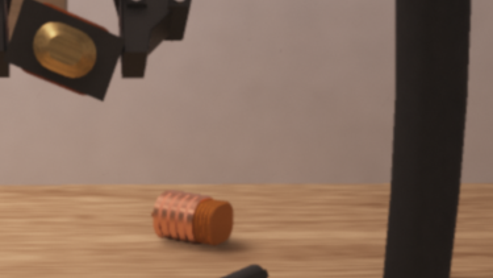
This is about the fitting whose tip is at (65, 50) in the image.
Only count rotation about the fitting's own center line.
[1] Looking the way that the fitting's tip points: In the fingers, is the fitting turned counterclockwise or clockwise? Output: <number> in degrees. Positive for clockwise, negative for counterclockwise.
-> -22
